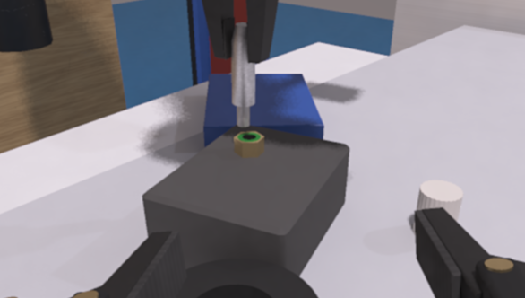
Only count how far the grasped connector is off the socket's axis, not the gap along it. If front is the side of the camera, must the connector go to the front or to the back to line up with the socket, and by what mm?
To the front, 4 mm.
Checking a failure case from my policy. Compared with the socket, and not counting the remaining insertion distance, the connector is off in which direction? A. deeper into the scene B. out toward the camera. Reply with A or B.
A
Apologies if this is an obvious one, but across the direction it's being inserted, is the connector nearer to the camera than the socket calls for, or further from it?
further
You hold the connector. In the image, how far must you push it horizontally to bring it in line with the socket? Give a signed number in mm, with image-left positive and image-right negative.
-2 mm
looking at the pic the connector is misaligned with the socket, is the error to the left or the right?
to the left
